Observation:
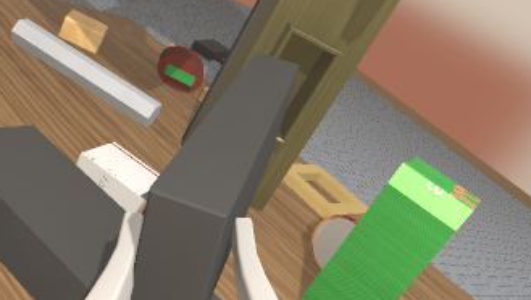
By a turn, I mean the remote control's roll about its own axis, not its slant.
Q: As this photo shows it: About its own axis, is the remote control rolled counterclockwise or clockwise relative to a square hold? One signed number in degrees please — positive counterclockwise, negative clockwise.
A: -10
